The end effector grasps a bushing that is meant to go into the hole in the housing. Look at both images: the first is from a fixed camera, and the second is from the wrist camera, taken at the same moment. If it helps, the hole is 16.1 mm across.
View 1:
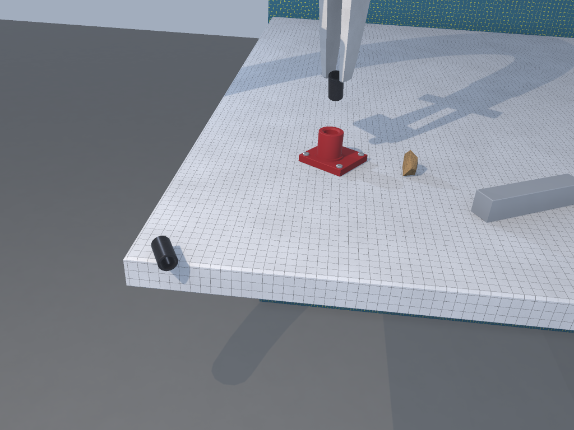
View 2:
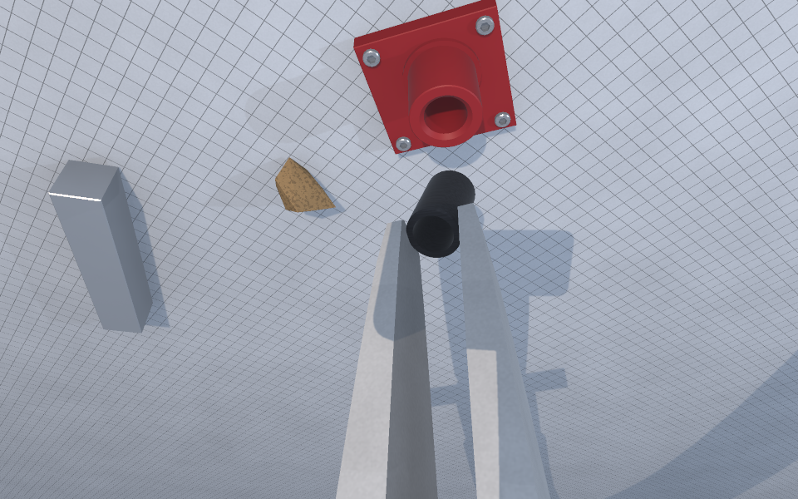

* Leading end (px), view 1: (335, 96)
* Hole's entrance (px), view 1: (331, 131)
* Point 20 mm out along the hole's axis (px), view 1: (333, 113)
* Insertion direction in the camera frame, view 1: [-0.05, 0.86, 0.51]
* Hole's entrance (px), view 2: (445, 118)
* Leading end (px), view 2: (450, 193)
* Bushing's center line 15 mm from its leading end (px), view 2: (441, 214)
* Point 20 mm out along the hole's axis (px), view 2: (449, 153)
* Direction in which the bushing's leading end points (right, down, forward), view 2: [0.26, -0.50, 0.82]
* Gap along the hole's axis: 39.0 mm
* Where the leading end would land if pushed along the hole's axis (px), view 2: (443, 119)
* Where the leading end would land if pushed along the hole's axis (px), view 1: (332, 131)

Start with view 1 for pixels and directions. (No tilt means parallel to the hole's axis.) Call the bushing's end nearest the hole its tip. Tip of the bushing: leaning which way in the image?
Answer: Right

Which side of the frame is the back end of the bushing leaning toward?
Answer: Left

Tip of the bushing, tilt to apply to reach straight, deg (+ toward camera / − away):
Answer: 23°

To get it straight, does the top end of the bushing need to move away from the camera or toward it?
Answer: Away

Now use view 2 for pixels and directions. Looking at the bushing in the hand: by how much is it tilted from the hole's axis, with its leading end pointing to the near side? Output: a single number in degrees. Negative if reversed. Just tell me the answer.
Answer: -20

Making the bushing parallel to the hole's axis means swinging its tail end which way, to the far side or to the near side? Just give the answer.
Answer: Far side
